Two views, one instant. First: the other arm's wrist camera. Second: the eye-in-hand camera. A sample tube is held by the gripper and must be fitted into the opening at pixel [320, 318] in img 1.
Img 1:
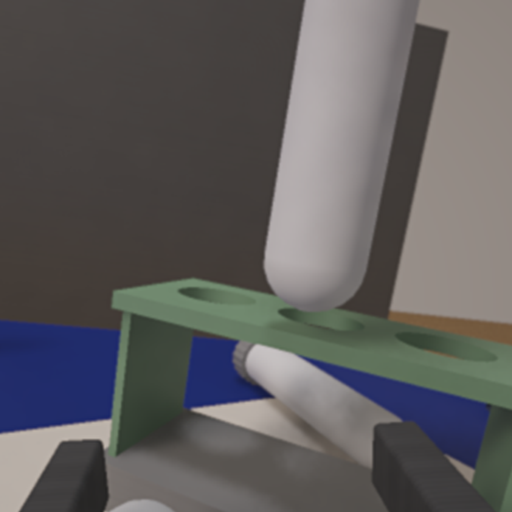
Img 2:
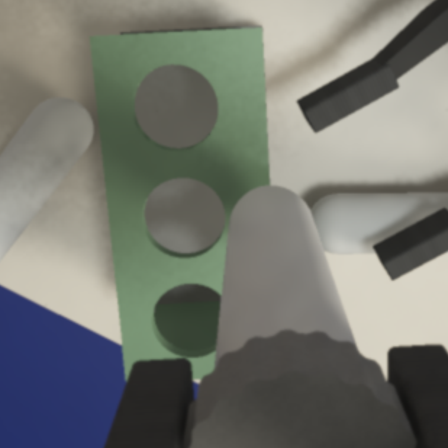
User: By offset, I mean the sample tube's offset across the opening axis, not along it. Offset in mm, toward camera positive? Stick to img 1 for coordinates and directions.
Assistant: 28.3 mm
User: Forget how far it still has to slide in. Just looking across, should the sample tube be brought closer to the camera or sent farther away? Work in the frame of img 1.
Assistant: farther away
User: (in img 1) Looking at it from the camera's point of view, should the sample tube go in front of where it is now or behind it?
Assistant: behind
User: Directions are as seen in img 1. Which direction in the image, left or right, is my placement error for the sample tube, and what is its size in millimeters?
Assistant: Left, 4.4 mm
